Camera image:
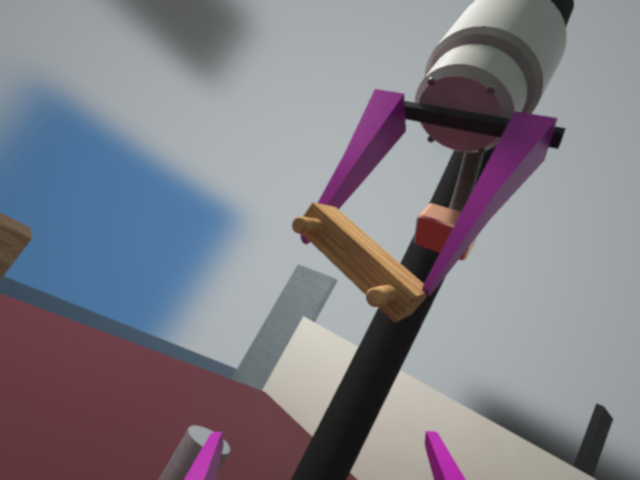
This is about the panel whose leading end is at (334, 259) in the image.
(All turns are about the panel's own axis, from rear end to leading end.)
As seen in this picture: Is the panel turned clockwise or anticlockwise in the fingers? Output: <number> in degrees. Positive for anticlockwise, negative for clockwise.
-20
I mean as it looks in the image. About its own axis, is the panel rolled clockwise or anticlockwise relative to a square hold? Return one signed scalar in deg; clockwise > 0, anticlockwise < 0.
20
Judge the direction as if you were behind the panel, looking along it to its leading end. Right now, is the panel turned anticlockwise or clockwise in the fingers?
anticlockwise
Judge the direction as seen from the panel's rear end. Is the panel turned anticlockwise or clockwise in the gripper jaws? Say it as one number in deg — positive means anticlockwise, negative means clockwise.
20
